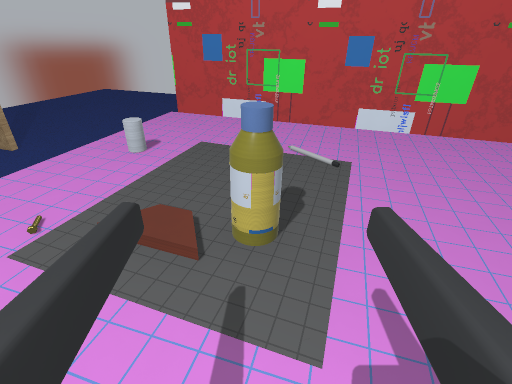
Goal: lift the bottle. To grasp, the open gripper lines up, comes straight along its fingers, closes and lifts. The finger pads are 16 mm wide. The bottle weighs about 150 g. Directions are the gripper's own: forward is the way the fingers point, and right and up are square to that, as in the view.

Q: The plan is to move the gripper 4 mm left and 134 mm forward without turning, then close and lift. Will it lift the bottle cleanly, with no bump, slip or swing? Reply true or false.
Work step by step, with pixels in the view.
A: Open fingertips: (195, 129) and (310, 131)
Their height above the table: 112 mm
Way in: clear.
The fingers overlap it by 9 mm from their tips.
They meet a corner or a slope.
That's too steep for friction to hold.
Answer: false

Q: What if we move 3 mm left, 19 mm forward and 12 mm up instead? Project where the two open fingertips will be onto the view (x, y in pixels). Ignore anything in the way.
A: (145, 173) and (353, 177)

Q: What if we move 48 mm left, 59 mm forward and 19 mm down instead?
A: (106, 189) and (257, 192)
